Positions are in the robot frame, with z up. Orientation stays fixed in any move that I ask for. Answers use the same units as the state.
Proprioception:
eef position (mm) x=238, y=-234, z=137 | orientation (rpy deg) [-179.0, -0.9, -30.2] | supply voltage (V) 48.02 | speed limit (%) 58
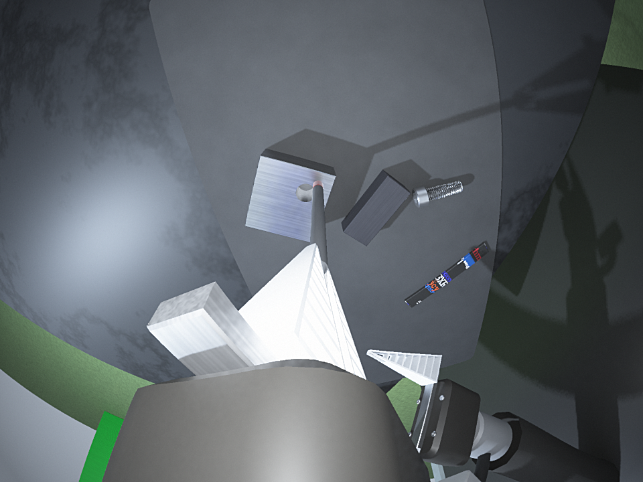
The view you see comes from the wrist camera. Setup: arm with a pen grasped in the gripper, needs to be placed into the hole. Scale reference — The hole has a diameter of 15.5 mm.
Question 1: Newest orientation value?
[-179.0, -0.9, -30.2]
